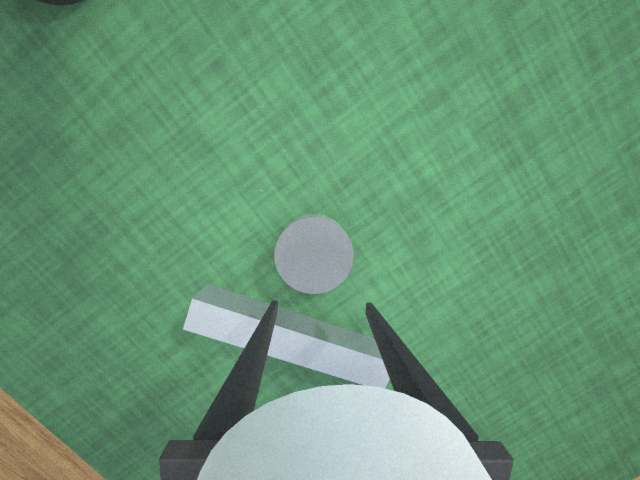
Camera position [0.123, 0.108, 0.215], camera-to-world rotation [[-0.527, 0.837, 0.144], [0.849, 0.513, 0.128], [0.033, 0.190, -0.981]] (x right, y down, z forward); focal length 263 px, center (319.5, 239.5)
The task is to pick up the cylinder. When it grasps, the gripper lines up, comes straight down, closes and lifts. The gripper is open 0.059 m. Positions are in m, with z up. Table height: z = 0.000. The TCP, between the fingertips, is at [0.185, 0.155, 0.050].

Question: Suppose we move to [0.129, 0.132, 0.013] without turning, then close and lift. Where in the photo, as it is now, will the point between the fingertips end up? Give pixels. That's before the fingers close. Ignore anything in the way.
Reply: [333, 212]

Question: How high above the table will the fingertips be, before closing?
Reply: 0.013 m

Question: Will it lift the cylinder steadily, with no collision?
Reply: No

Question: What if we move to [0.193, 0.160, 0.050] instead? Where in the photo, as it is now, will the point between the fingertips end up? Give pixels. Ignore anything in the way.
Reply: [322, 319]

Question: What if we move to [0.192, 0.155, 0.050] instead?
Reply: [317, 314]
